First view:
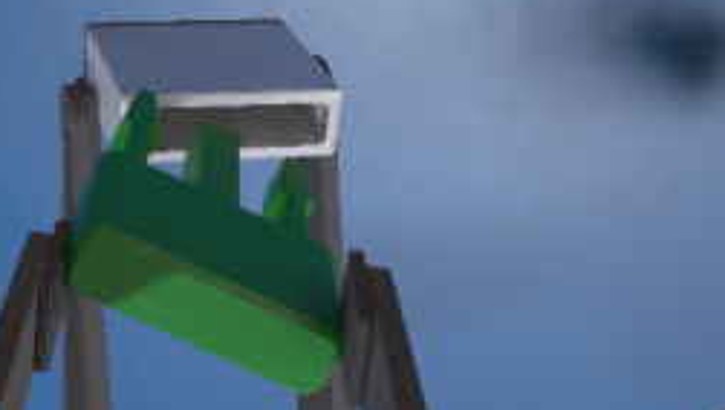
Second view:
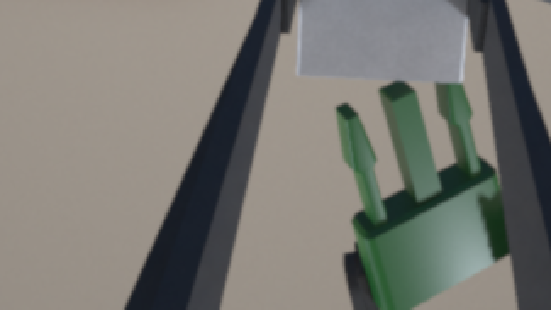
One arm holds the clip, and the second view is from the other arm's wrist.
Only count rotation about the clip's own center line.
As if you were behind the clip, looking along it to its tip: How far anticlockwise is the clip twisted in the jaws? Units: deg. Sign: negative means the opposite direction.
-21
